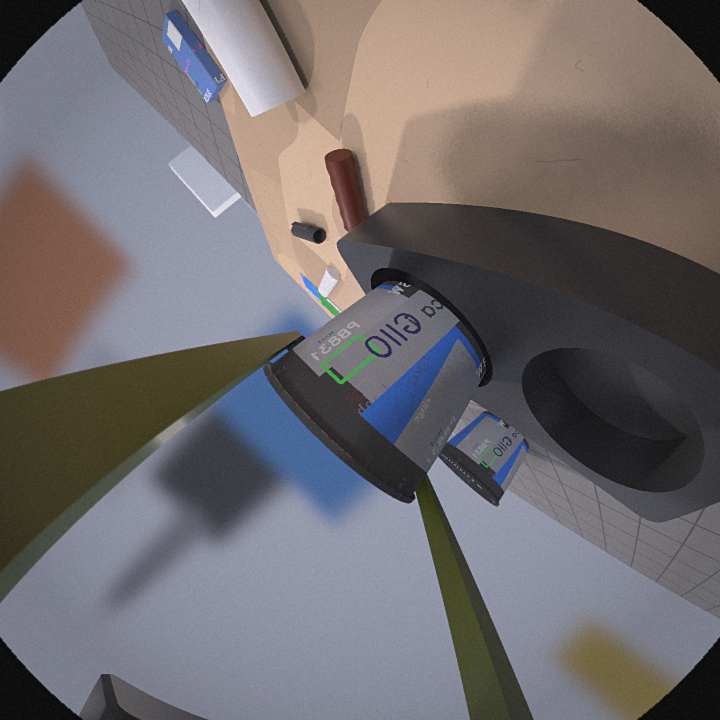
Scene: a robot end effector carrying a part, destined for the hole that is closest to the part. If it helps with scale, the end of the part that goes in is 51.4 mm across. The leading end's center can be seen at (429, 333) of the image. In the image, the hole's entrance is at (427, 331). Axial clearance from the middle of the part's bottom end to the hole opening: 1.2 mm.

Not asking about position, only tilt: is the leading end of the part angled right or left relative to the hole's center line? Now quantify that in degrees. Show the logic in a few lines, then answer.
Leading end at (429, 333)
50 mm back along its center line: (338, 433)
If it were straight, that would be at (334, 429)
The difference has a component of 5.4 px right
At about 2.8 px/mm, that's 5.4 / 2.8 = 1.9 mm
Its tail end leans asin(1.9 / 50) = 2° that way, so its leading end points left
So: left, 2 degrees
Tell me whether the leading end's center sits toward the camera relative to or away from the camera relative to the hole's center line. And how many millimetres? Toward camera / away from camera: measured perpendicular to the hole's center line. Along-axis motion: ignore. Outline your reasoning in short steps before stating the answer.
Leading end at (429, 333), hole at (427, 331)
Gap along the axis ≈ 1.2 mm
Pushed straight in, it lands at (431, 330)
Its miss has a component of 3.5 px toward the camera
Scale that way ≈ 0.93 px/mm
Offset = 3.5 / 0.93 = 3.8 mm
So: toward, 3.8 mm
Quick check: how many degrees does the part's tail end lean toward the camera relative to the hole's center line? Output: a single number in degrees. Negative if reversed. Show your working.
If it were straight, the part would be seen about 69° from end-on
It's seen about 70° from end-on
Its tail end leans 70 - 69 = 1° away from the camera, so its leading end points toward the camera
So: -1
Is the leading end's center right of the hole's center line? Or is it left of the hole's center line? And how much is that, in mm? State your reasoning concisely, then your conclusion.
Leading end at (429, 333), hole at (427, 331)
Gap along the axis ≈ 1.2 mm
Pushed straight in, it lands at (431, 330)
Its miss has a component of 2.4 px right
Scale that way ≈ 2.58 px/mm
Offset = 2.4 / 2.58 = 0.9 mm
So: right, 0.9 mm
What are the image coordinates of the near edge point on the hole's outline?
(452, 304)
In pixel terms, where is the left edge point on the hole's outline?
(370, 279)
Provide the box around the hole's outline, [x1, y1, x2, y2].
[370, 268, 492, 386]
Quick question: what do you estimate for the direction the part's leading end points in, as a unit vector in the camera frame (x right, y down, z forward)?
[0.68, -0.73, 0.12]
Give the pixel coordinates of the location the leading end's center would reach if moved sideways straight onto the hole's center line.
(425, 333)
